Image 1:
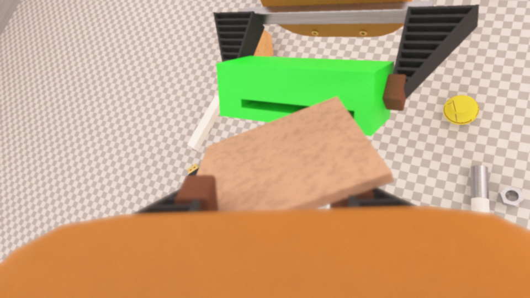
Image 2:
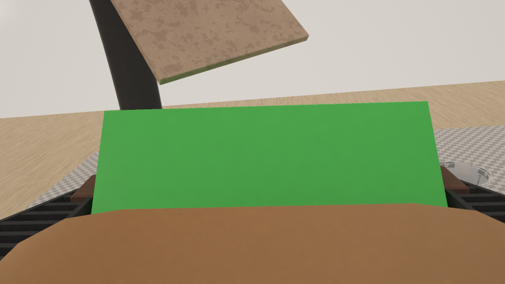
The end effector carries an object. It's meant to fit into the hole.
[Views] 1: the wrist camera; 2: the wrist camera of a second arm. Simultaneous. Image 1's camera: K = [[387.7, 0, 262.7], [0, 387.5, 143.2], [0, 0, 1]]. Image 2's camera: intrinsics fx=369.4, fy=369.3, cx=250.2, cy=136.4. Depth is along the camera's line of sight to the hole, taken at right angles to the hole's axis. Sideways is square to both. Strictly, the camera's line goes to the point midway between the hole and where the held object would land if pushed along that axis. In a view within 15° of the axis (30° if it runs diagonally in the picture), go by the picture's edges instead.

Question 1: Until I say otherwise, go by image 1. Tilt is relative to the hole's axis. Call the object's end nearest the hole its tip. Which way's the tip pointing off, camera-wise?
Away from the camera.
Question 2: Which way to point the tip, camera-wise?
Toward the camera.
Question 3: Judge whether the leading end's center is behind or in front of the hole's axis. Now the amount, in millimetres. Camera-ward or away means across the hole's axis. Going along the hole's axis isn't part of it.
3.2 mm in front
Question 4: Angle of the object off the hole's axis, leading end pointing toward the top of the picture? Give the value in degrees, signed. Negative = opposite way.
16
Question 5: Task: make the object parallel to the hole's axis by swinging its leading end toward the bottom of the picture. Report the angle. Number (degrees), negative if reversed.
16
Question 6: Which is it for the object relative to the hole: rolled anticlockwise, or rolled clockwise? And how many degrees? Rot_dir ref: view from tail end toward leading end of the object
20 degrees anticlockwise
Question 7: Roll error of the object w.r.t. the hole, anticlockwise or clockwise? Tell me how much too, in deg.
20 degrees anticlockwise
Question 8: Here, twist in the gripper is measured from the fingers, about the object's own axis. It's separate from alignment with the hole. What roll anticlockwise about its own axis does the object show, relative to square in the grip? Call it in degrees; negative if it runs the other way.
20
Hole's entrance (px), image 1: (293, 109)
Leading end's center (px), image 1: (272, 124)
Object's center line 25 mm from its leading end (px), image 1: (272, 142)
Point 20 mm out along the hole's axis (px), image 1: (275, 118)
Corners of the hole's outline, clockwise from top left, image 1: (240, 98), (354, 110), (353, 120), (241, 107)
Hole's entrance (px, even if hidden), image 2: (253, 132)
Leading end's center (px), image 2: (242, 58)
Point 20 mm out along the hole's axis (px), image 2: (252, 80)
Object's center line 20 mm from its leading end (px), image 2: (216, 21)
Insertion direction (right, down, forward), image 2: [0.01, 0.94, -0.33]
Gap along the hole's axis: 29.8 mm
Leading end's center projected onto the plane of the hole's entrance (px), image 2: (242, 132)
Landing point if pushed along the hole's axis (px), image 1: (299, 109)
